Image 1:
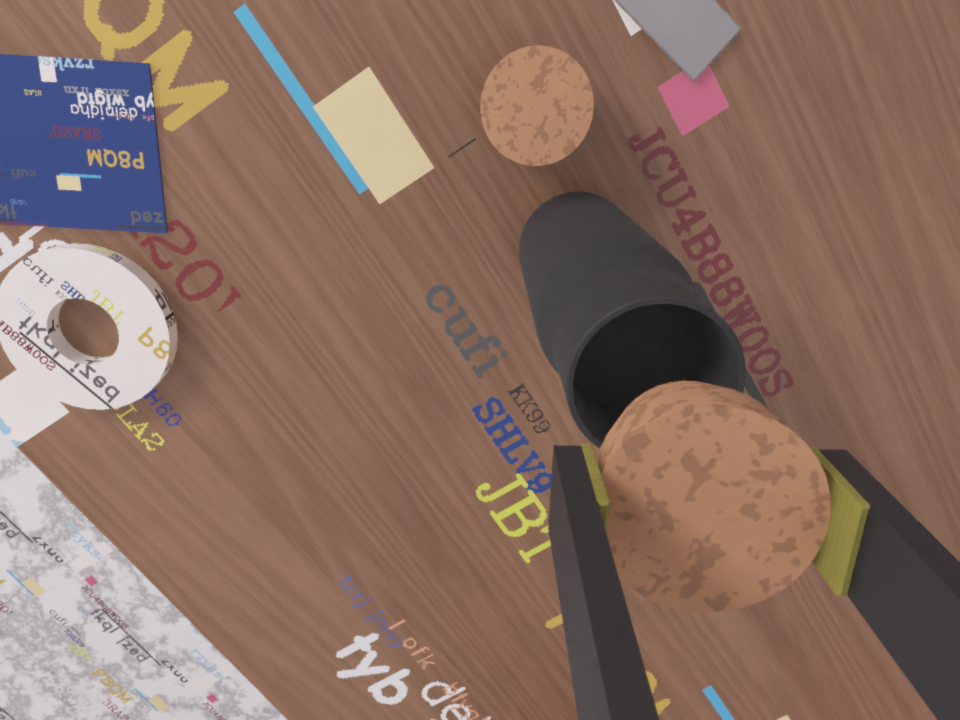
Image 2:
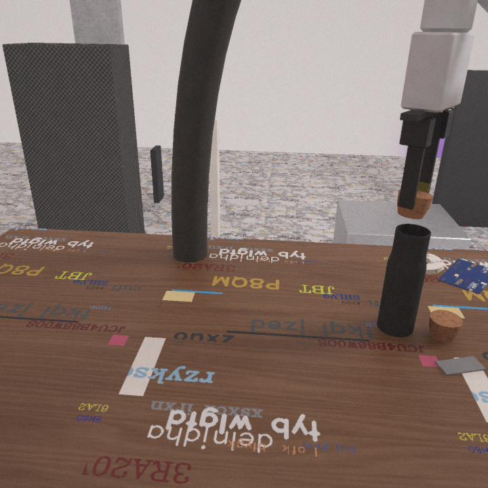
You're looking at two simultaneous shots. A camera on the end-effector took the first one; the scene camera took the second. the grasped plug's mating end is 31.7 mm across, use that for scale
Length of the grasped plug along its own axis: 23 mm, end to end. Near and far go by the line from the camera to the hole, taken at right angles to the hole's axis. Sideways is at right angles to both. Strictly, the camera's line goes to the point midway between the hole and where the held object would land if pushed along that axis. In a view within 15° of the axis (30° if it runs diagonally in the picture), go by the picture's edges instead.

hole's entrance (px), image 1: [655, 383]
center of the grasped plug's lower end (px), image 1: [682, 447]
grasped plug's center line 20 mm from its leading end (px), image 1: [705, 504]
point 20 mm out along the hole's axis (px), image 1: [683, 430]
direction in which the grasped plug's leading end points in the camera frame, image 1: [0.09, -0.31, 0.95]
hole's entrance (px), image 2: [413, 230]
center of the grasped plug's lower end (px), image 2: [410, 215]
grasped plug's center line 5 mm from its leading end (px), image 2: [411, 210]
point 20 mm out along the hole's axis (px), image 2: [416, 212]
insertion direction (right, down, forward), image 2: [-0.01, 0.90, 0.43]
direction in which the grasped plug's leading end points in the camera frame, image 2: [-0.12, 0.92, 0.38]
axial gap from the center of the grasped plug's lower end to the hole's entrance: 15.6 mm
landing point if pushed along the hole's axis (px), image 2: [407, 229]
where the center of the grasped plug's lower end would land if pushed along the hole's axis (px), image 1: [661, 409]
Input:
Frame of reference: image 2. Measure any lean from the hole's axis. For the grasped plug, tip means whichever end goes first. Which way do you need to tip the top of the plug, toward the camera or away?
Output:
toward
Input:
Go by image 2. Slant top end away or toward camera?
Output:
toward
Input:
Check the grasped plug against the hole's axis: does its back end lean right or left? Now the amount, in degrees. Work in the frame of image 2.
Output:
right, 4°
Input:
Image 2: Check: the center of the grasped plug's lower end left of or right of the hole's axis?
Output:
left
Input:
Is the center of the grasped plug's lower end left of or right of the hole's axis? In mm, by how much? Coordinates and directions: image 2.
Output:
left, 5.7 mm
